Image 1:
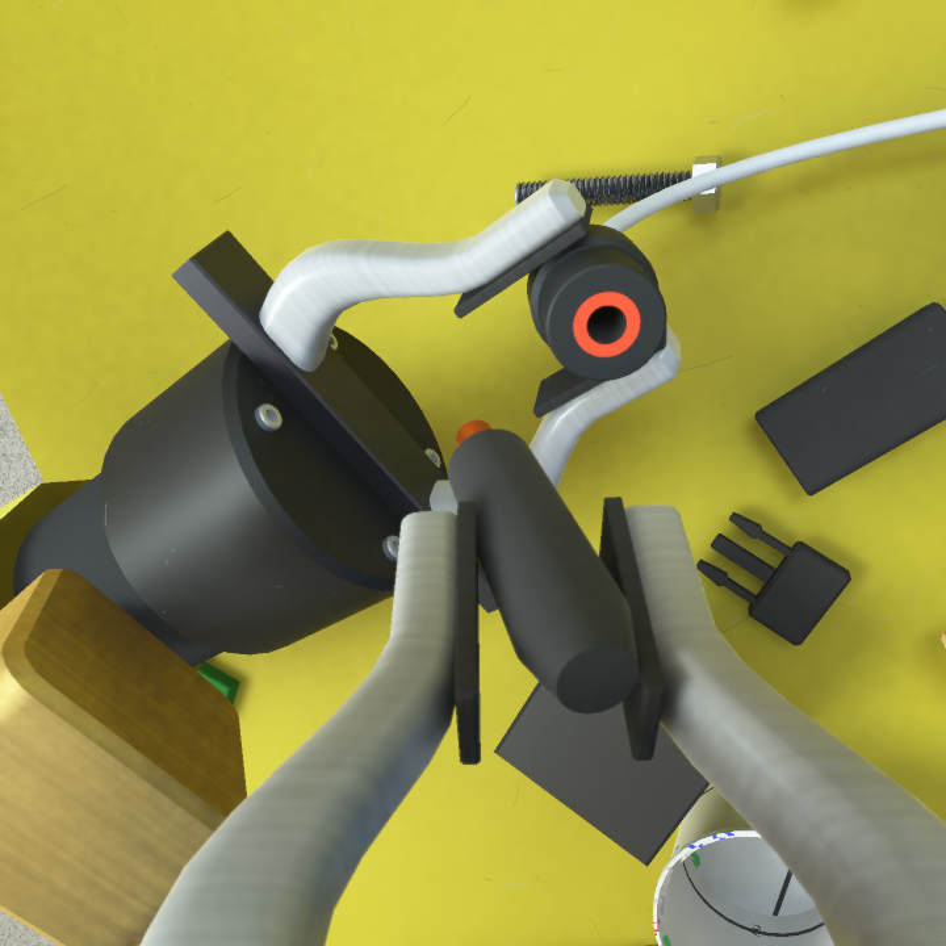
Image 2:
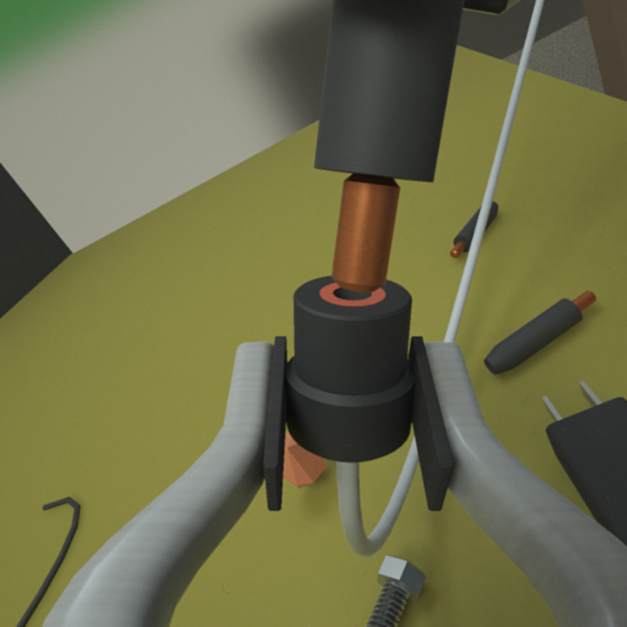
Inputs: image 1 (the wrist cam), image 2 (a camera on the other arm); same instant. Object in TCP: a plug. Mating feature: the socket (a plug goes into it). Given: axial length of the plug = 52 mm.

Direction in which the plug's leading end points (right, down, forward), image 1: [-0.20, -0.44, 0.87]
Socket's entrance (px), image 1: (606, 325)
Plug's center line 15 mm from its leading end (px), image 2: (379, 131)
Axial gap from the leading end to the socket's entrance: 1.0 cm
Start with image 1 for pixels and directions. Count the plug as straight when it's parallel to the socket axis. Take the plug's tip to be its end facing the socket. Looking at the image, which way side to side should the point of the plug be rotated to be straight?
Right
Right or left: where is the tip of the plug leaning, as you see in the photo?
left
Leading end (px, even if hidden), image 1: (473, 435)
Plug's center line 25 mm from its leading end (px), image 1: (517, 521)
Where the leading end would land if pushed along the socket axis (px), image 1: (474, 408)
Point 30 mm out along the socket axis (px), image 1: (645, 402)
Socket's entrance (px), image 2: (352, 293)
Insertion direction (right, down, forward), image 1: [0.00, -0.46, 0.89]
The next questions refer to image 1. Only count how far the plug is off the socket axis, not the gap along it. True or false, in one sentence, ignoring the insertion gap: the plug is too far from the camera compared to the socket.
True, it is too far from the camera.
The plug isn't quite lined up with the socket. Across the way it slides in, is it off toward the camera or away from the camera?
away
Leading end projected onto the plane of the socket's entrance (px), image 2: (354, 373)
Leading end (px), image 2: (357, 287)
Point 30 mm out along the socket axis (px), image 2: (359, 71)
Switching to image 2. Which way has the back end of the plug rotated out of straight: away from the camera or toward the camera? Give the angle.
Away from the camera, 10°
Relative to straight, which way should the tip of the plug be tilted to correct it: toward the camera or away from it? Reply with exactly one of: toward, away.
away
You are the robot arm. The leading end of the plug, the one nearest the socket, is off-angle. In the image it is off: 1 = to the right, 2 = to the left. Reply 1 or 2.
2
